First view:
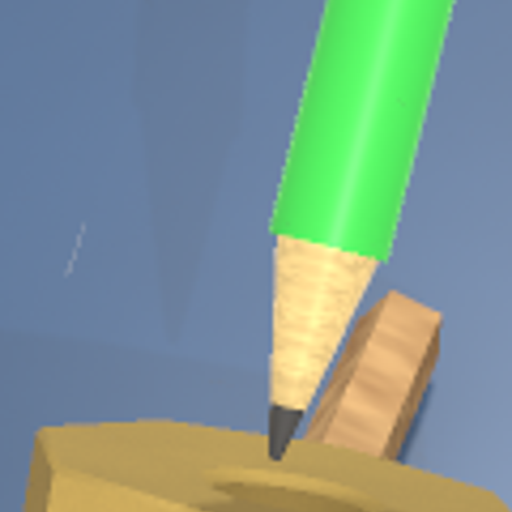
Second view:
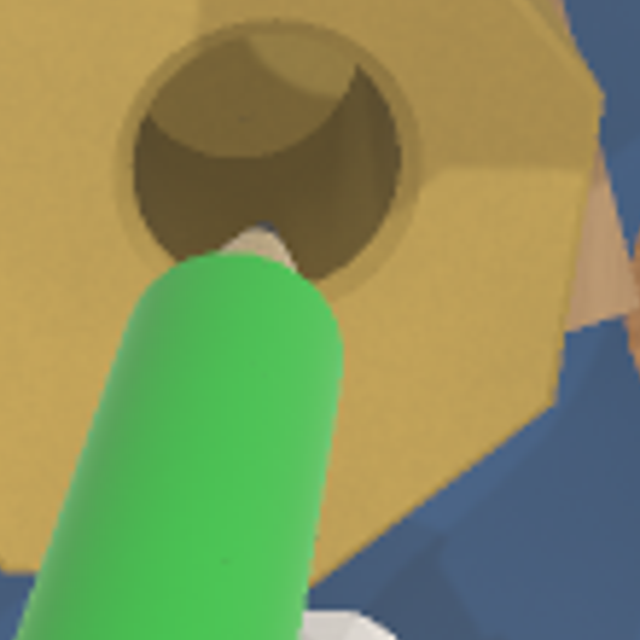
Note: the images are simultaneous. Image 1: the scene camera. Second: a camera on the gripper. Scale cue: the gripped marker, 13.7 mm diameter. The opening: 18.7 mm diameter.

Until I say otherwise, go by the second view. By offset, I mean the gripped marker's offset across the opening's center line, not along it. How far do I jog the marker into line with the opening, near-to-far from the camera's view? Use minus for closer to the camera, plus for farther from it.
-3.0 mm
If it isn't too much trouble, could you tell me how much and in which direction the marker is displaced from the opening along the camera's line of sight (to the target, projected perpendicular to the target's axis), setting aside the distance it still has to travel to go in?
3.0 mm away from the camera
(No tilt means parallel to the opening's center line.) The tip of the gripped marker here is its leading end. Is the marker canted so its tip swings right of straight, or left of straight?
Right
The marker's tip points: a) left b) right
b
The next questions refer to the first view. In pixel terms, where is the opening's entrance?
[292, 491]
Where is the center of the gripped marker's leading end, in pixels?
[274, 459]
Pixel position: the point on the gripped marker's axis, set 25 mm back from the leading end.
[329, 242]
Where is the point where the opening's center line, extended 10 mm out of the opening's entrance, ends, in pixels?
[307, 404]
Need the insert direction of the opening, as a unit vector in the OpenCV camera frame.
[-0.18, 0.97, 0.18]
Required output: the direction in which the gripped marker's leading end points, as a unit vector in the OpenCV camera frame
[-0.25, 0.97, 0.06]
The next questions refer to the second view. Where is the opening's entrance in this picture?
[267, 172]
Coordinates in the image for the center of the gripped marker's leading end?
[265, 230]
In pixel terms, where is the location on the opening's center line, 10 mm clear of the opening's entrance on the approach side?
[276, 219]
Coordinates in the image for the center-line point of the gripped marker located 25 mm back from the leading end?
[231, 361]
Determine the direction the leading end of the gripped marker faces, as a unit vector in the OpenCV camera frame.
[0.17, -0.47, 0.87]
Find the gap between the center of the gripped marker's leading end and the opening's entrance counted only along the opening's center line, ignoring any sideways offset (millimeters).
2.9
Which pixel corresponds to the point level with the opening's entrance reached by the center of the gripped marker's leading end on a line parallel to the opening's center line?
[262, 216]
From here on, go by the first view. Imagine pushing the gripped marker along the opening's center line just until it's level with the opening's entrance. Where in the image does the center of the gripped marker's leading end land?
[270, 484]
